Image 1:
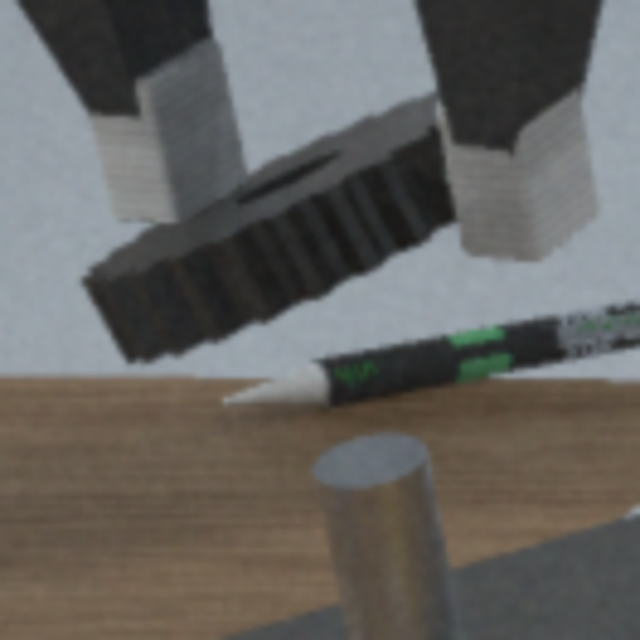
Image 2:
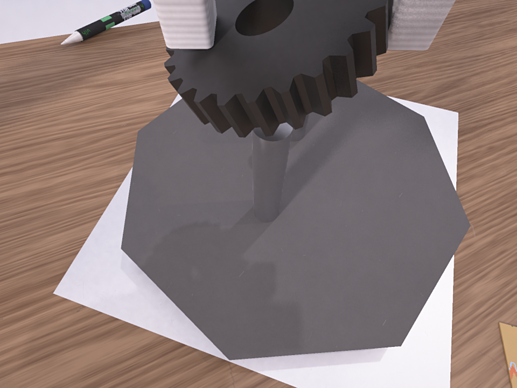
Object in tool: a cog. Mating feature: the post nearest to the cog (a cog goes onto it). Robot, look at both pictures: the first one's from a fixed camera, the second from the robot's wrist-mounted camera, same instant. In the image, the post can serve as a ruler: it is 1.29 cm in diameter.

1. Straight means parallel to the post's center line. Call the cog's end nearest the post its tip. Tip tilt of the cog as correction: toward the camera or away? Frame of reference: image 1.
As correction, the tip should be tilted 14.2° away from the camera.
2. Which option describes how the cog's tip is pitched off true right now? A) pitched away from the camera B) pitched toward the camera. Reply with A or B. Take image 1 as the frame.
B
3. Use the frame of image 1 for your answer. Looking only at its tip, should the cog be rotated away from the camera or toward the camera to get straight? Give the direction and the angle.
Away from the camera, 14.2°
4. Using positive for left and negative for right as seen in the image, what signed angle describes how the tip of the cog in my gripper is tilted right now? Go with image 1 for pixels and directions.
-15.8°
